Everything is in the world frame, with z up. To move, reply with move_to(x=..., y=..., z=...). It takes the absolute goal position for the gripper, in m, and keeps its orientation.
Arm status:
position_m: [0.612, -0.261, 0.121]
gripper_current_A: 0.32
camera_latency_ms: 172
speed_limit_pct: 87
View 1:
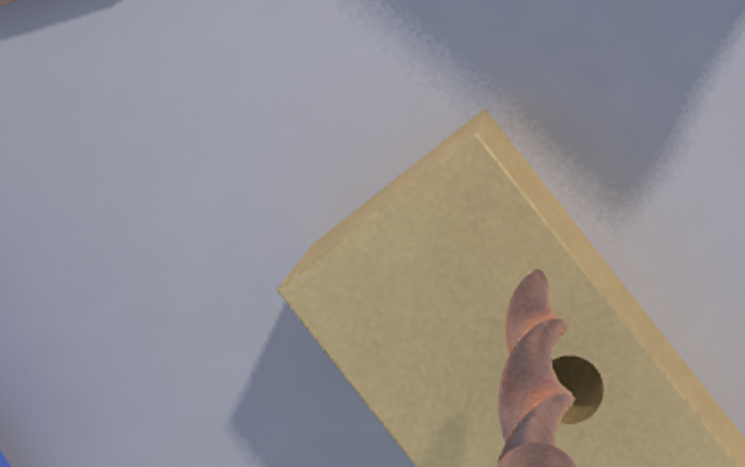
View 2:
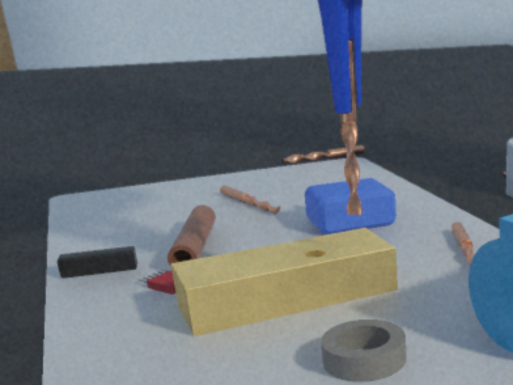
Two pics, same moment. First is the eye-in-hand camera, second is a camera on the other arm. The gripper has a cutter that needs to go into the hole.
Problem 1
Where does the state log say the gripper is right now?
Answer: [0.612, -0.261, 0.121]
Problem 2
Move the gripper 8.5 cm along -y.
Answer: move_to(x=0.612, y=-0.346, z=0.121)
